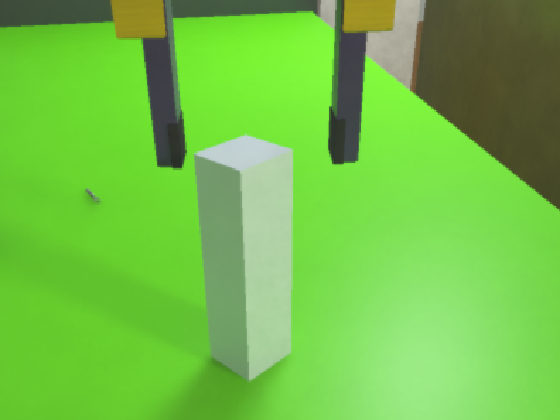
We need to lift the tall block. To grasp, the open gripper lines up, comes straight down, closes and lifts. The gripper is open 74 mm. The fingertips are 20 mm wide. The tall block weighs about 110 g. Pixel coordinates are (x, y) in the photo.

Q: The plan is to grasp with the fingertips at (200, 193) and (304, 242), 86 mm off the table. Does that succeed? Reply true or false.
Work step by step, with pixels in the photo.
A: Way in: clear.
The fingers overlap it by 32 mm from their tips.
Width at the pads: 30 mm
Once gripped, the pads press on it head-on.
Weight: about 110 g
Center of mass: (247, 263), 1 mm horizontally from the middle of where it's gripped
The pads can hold that.
Answer: true
